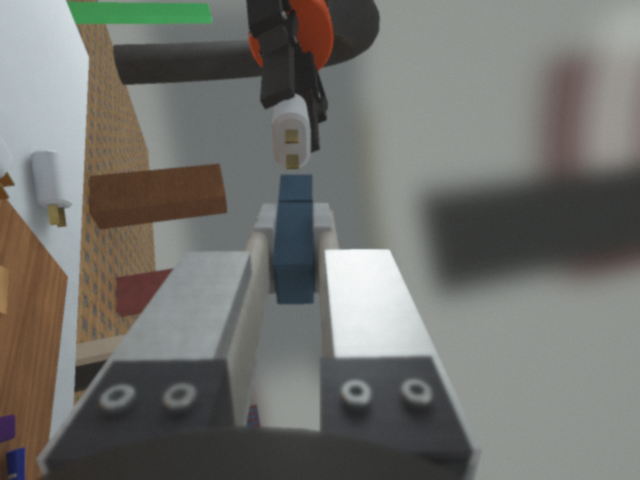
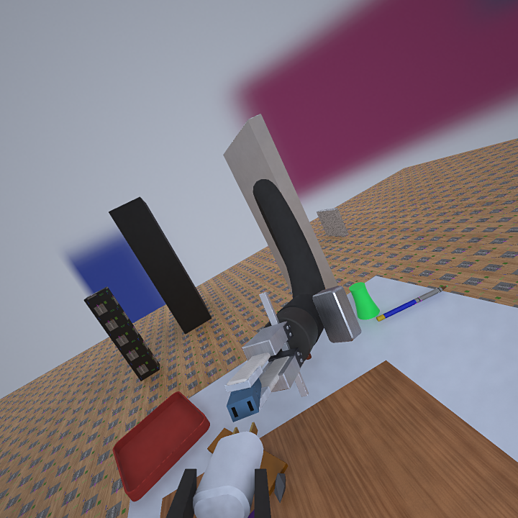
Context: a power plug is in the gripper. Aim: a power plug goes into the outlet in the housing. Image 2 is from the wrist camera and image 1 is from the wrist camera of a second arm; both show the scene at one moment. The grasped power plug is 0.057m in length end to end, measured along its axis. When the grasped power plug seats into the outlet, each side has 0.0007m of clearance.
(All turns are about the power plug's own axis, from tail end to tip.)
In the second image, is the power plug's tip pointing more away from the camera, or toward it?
Away

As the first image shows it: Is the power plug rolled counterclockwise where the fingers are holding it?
No
